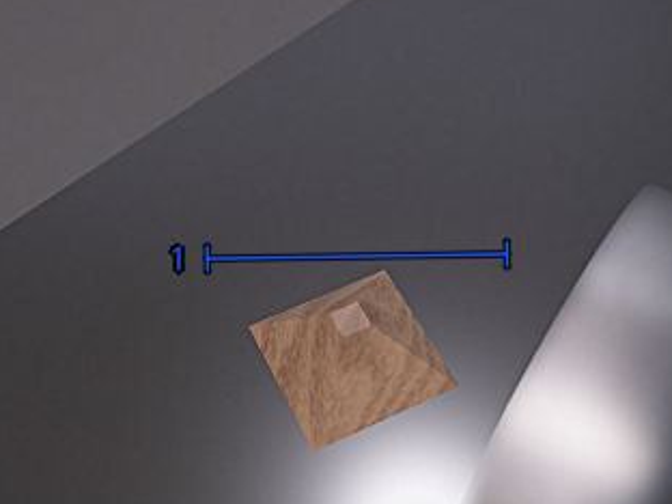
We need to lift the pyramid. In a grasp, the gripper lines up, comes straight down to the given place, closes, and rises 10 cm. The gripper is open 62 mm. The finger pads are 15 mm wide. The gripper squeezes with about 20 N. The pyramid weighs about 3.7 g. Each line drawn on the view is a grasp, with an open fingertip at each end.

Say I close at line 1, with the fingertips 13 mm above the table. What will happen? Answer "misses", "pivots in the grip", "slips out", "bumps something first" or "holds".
misses
